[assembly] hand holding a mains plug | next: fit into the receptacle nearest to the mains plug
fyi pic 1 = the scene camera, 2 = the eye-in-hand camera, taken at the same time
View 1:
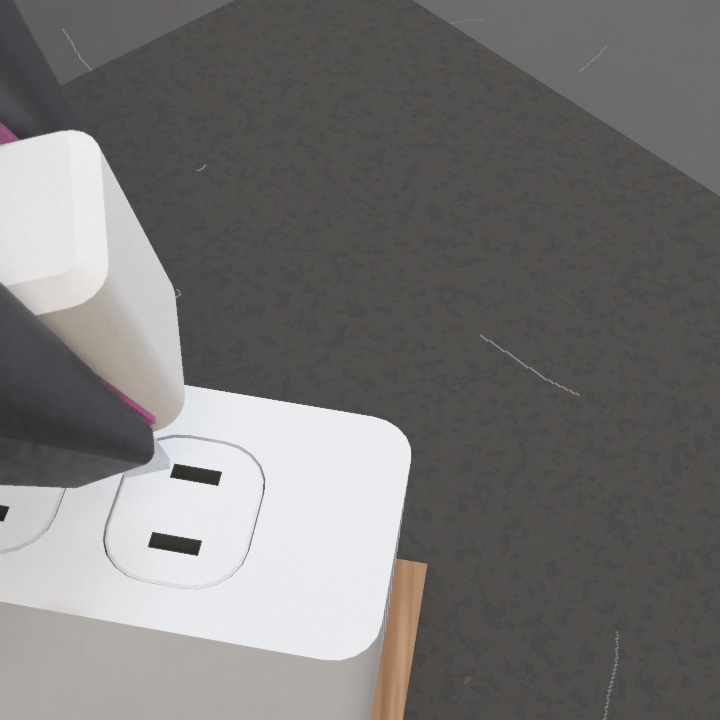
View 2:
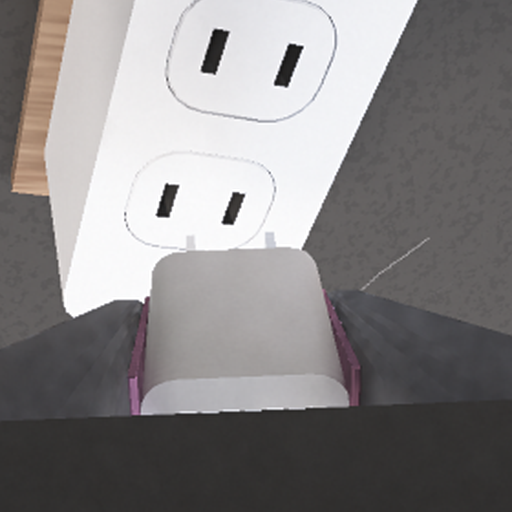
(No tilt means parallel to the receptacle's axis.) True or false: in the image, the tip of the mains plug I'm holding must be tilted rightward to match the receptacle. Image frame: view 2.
False
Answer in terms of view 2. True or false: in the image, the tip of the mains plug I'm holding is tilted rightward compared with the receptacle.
True
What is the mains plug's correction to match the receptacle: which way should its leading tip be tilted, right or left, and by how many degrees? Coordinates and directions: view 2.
Left, 6.6 degrees
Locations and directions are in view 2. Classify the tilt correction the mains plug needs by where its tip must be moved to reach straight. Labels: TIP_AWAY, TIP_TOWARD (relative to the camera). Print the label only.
TIP_TOWARD
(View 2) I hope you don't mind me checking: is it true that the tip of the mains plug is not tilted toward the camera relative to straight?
Yes
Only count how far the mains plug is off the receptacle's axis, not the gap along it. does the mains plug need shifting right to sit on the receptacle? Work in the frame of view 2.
no
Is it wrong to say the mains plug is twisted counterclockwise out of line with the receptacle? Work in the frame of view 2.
No
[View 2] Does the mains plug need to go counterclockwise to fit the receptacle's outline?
No
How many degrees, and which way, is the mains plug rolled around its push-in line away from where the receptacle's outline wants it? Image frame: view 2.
17.7° counterclockwise.
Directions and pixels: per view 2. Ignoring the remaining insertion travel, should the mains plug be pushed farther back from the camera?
Yes.
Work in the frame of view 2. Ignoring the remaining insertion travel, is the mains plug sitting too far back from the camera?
No.
